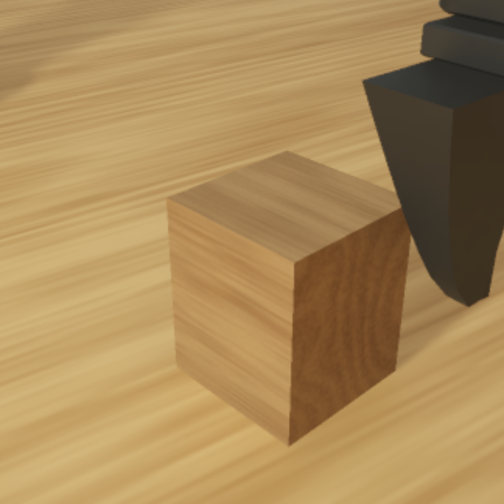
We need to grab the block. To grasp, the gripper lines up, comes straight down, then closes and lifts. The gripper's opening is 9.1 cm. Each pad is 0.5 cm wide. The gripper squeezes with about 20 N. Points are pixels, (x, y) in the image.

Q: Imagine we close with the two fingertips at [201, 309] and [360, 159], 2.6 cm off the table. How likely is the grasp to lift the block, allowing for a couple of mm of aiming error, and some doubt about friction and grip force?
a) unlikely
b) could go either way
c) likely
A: b
